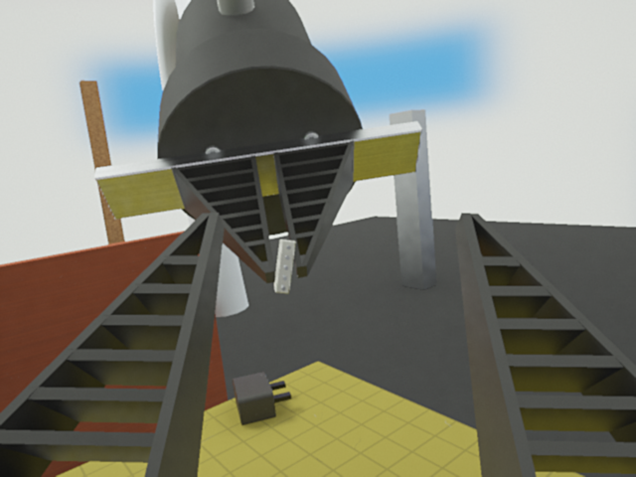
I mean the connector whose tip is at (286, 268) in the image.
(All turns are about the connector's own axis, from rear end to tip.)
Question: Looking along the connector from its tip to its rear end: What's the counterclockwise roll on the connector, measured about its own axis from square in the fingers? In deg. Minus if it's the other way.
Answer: -16.8
